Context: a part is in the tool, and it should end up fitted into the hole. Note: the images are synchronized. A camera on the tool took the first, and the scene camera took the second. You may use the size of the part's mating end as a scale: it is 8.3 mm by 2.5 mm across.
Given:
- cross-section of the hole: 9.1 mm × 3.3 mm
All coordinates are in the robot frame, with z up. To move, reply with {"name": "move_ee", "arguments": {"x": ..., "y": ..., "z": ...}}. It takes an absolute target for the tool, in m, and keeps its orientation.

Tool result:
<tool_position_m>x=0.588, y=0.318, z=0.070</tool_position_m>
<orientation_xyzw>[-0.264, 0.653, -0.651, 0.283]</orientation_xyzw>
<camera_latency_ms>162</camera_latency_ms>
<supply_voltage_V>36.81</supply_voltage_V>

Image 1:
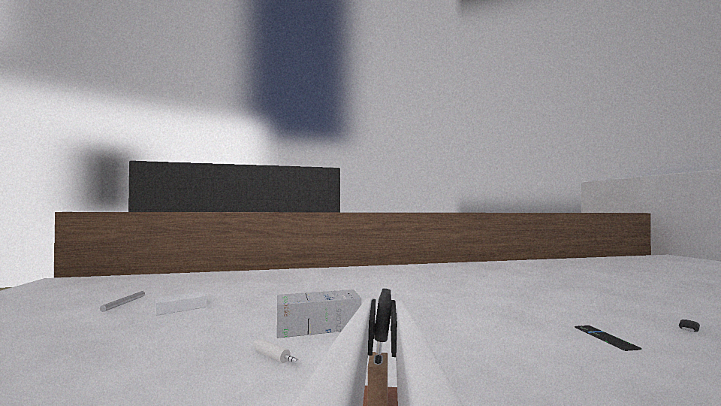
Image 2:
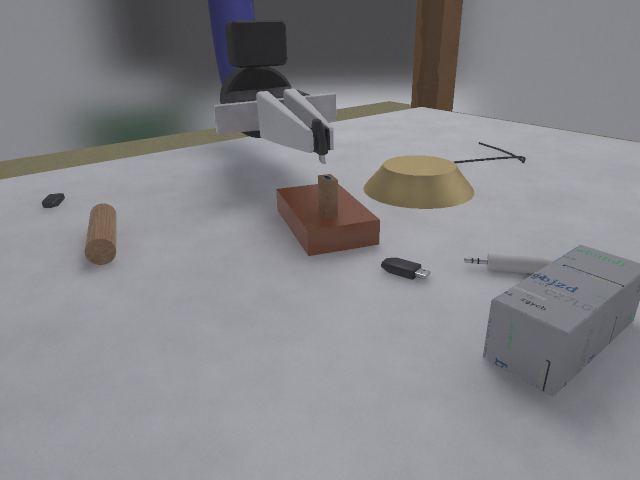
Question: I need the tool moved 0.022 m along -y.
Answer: {"name": "move_ee", "arguments": {"x": 0.588, "y": 0.296, "z": 0.070}}
